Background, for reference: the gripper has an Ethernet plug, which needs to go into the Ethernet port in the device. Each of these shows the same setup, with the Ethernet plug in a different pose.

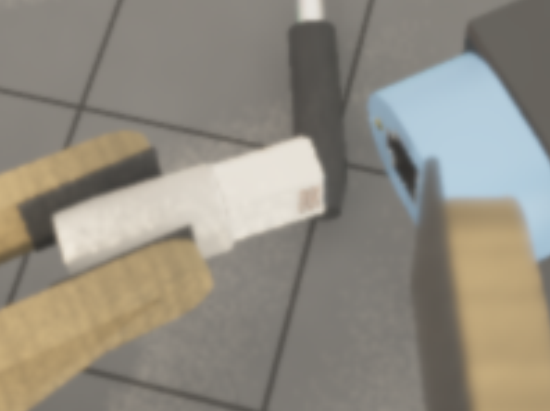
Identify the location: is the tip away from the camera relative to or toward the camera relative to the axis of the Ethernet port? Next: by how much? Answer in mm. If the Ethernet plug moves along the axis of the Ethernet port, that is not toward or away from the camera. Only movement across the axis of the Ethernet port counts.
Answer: Toward, 8.7 mm
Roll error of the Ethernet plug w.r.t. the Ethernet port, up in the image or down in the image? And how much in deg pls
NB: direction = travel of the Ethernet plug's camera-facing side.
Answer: Up, 0.1 deg
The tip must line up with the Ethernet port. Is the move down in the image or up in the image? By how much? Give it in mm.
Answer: Down, 4.4 mm
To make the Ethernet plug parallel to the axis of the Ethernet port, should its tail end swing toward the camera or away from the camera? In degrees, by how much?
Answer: Toward, 2.4 deg
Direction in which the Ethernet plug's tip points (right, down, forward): [0.95, -0.28, 0.11]

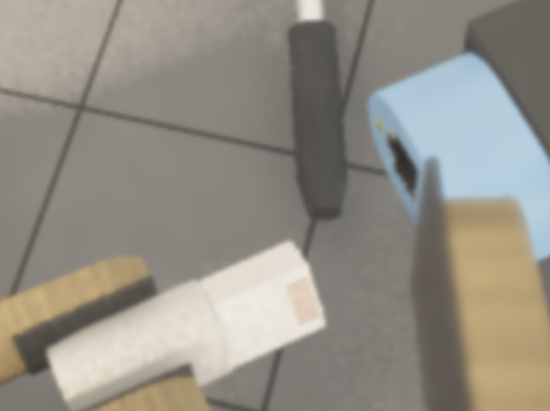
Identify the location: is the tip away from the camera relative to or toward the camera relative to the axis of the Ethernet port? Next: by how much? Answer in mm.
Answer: Toward, 7.1 mm
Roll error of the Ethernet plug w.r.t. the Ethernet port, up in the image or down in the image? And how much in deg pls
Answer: Up, 30.0 deg
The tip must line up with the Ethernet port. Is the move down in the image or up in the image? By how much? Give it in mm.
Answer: Up, 9.7 mm
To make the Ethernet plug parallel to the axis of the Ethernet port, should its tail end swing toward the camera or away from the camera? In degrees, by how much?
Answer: 0.0 deg
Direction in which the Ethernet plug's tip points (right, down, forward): [0.91, -0.37, 0.17]

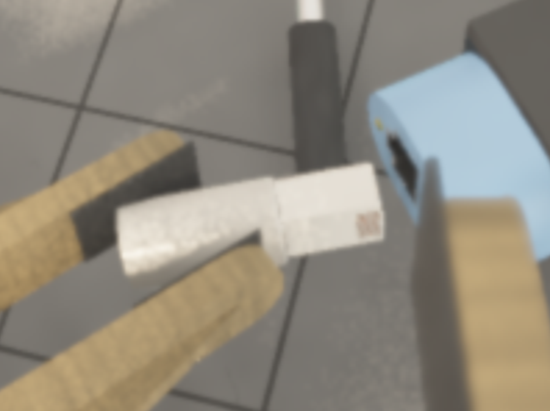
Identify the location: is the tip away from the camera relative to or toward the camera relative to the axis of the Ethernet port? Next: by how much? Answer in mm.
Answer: Toward, 5.2 mm
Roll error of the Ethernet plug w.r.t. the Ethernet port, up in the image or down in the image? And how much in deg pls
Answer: Up, 3.2 deg
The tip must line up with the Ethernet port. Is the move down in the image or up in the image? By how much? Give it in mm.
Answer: Up, 3.1 mm
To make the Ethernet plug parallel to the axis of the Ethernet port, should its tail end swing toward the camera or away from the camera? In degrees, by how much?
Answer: Toward, 9.4 deg
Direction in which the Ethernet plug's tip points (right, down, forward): [0.98, -0.19, -0.03]

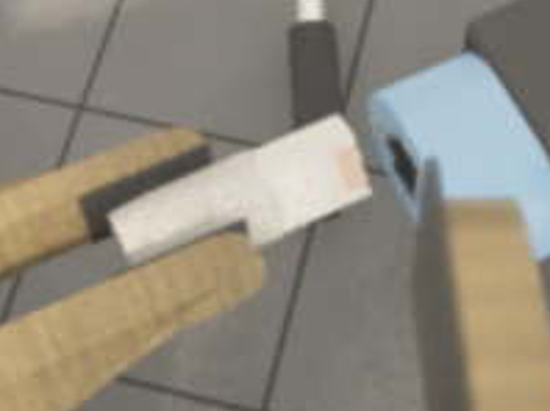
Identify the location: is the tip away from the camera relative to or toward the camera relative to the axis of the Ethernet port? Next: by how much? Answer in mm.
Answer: Away, 2.2 mm
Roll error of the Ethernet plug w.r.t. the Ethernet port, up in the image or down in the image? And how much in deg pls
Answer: Up, 34.1 deg
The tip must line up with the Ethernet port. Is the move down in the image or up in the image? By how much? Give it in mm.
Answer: Down, 5.2 mm
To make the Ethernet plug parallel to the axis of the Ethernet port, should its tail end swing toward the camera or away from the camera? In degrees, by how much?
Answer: 0.0 deg
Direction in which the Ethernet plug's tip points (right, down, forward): [0.91, -0.37, 0.17]

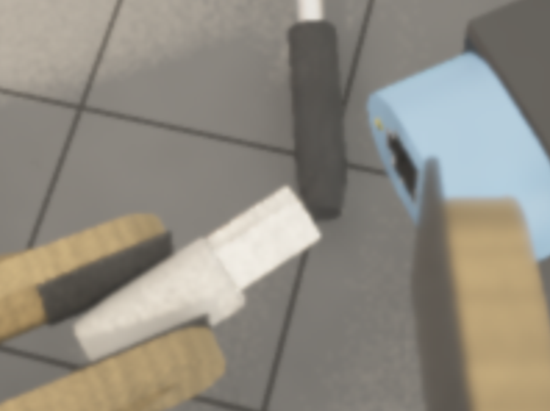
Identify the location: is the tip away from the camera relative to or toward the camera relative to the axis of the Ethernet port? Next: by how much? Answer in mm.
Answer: Away, 1.8 mm
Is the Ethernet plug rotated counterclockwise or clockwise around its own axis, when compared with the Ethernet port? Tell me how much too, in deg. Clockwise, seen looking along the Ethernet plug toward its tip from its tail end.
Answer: Clockwise, 25.5 deg
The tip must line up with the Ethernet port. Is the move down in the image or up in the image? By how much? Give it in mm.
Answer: Up, 0.7 mm
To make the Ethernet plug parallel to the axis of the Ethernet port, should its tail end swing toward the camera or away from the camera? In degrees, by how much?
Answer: Toward, 7.2 deg
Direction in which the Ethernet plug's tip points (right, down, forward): [0.84, -0.53, 0.07]

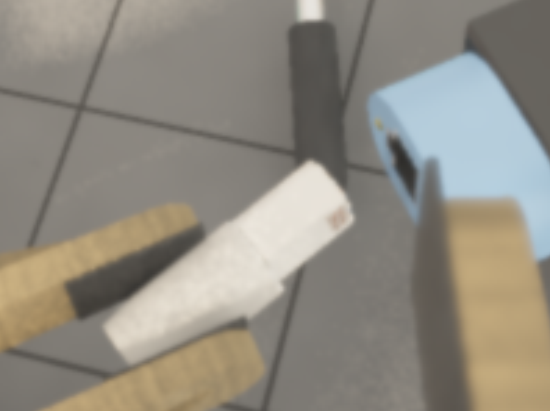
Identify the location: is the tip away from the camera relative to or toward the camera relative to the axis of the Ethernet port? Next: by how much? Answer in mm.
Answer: Toward, 9.0 mm
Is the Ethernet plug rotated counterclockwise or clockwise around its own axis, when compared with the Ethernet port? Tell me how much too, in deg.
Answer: Clockwise, 2.5 deg
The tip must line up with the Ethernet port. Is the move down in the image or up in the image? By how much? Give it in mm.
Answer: Down, 0.9 mm
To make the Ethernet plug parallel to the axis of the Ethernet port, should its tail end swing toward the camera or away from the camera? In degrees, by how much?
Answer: Toward, 3.8 deg
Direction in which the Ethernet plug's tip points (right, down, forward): [0.79, -0.60, 0.14]
